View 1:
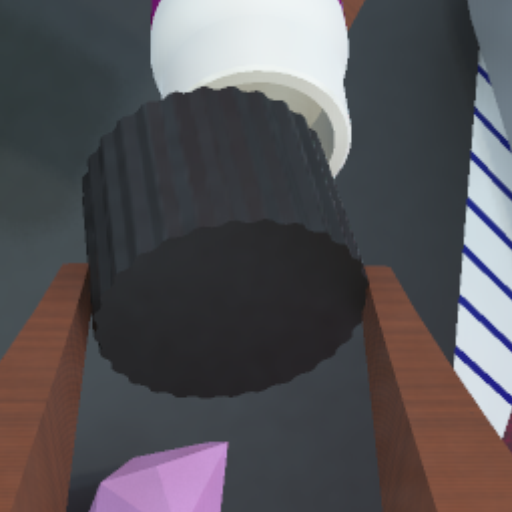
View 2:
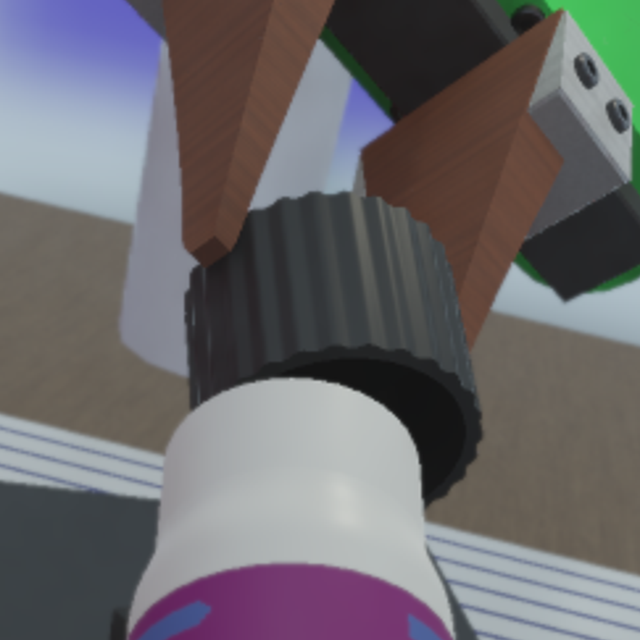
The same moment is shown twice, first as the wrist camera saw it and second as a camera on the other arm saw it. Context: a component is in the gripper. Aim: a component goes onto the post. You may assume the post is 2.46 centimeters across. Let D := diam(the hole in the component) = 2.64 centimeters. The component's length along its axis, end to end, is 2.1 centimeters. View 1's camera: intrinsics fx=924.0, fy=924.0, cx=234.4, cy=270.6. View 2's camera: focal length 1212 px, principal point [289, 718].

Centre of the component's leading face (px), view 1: [205, 186]
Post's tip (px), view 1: [256, 146]
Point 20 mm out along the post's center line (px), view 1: [265, 261]
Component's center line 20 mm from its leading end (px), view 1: [232, 311]
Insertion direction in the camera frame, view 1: [-0.03, -0.75, 0.67]
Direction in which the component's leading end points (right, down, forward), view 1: [-0.16, -0.74, 0.65]
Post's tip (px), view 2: [291, 474]
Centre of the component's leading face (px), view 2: [338, 451]
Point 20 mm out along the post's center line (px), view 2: [292, 337]
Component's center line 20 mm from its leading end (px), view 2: [319, 311]
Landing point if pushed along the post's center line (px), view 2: [339, 506]
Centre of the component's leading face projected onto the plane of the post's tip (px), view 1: [204, 144]
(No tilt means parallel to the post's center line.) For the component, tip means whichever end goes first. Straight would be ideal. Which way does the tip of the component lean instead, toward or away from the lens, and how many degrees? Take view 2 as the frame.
Away from the lens, 5.5°
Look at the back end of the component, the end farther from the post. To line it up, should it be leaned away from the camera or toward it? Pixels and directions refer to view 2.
Away
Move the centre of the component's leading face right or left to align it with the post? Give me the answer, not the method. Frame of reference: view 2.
Left
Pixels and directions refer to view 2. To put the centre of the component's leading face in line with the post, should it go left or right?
Left
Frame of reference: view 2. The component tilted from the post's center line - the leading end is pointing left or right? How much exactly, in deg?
Right, 5.0 degrees
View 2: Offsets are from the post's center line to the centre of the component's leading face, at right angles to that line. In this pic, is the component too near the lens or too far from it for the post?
Too far
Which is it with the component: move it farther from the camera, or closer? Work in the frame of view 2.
Move it closer to the camera, 5 mm.
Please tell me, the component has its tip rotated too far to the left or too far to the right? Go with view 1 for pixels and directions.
Too far to the left.
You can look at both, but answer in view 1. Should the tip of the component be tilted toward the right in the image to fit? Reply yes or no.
yes
